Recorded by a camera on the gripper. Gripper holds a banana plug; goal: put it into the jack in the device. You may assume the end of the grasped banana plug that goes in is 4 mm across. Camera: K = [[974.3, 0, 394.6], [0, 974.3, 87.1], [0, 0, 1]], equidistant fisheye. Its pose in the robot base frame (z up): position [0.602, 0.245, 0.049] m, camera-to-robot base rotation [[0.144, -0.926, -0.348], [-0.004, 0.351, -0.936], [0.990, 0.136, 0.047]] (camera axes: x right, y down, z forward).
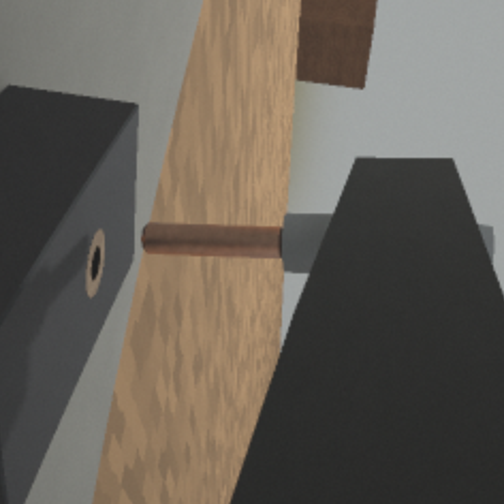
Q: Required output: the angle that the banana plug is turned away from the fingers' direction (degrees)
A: 90 degrees
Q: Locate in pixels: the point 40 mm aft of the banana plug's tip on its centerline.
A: (464, 245)
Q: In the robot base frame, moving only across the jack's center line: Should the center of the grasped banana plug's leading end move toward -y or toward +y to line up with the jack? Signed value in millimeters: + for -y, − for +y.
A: -1.1
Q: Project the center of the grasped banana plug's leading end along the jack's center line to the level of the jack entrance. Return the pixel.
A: (97, 230)
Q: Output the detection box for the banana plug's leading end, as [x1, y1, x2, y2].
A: [141, 226, 147, 248]
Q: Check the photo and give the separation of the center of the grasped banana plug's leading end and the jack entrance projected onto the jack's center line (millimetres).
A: 6.1 mm
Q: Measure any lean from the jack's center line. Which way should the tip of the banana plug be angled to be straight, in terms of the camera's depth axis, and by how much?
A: Toward the camera, 5°
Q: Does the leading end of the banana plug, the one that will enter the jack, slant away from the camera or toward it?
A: away
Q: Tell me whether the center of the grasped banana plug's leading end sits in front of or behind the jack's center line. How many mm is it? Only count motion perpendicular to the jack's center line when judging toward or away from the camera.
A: In front, 1.3 mm
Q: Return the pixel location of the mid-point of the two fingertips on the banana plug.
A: (403, 223)
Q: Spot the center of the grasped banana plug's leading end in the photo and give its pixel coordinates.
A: (144, 237)
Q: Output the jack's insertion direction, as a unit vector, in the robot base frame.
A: [0.00, 0.00, -1.00]
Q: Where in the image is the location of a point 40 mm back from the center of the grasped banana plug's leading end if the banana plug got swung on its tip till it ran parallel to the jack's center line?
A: (459, 281)
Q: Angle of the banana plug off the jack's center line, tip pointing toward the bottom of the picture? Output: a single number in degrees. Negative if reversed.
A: 6
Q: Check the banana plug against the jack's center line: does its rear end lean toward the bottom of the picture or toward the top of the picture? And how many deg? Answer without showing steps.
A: Up, 6 degrees
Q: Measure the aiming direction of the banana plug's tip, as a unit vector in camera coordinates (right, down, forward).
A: [-1.00, -0.01, 0.01]
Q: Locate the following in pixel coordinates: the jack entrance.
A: (95, 263)
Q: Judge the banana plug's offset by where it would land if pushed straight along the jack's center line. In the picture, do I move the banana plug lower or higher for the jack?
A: Move it lower in the picture.
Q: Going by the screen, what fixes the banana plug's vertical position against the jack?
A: Bring it lower
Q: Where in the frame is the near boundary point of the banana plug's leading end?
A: (141, 237)
